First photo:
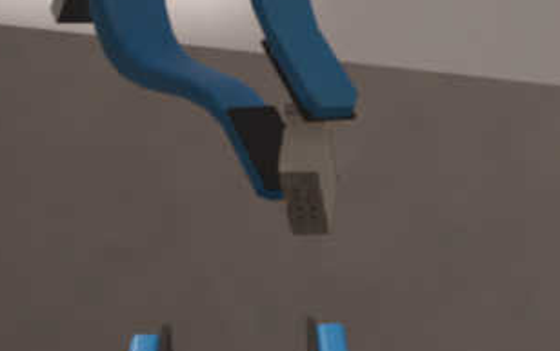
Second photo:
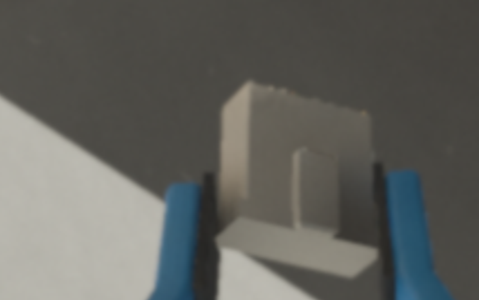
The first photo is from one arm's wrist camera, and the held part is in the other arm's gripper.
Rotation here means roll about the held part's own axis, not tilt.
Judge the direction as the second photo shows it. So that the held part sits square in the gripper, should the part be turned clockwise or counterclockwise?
counterclockwise
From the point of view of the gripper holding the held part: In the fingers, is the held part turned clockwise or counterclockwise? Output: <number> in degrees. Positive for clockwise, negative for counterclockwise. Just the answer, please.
+30.3
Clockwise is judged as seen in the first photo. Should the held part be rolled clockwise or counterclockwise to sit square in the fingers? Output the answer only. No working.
clockwise
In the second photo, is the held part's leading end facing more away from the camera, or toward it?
away
